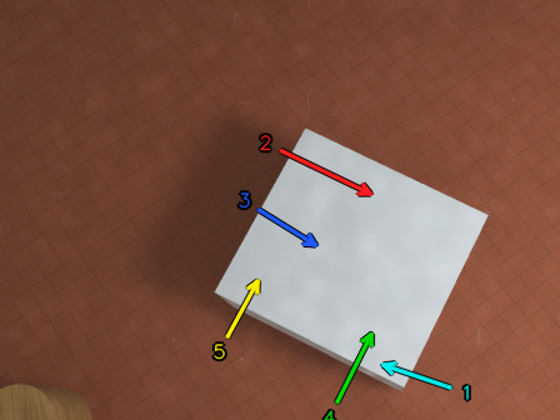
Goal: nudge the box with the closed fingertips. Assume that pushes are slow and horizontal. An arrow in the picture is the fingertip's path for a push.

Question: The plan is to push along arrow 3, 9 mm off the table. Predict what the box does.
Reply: It slides along with almost no turn.
